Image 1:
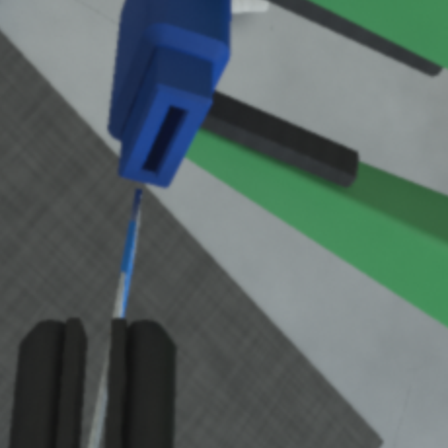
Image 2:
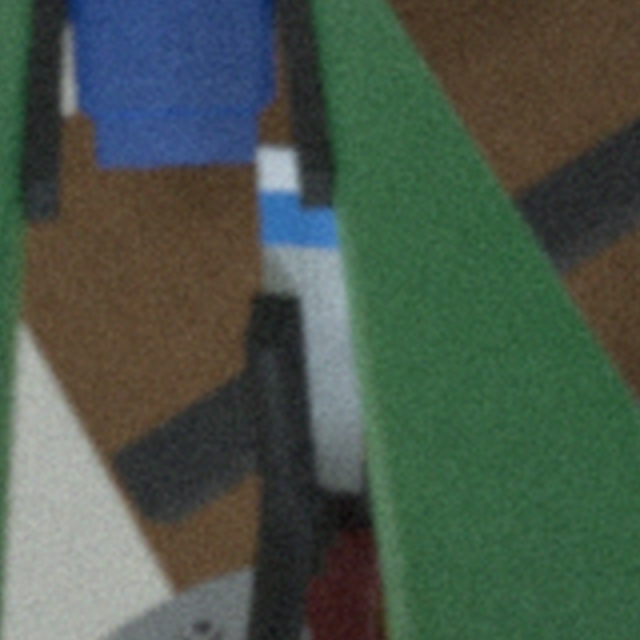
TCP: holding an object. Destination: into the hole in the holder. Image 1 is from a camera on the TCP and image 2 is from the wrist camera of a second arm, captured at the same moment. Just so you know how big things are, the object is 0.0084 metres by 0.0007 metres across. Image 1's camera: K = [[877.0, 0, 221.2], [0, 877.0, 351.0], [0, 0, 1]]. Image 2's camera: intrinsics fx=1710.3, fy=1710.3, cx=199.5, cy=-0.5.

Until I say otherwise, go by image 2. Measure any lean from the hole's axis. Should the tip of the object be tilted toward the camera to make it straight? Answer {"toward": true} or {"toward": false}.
{"toward": false}
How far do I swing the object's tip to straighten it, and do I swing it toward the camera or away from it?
4.3°, away from the camera
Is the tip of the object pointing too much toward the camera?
Yes
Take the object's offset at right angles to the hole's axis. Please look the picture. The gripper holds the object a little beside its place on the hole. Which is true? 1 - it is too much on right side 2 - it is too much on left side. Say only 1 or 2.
1
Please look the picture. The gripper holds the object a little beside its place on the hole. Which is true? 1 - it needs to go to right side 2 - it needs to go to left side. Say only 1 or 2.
2
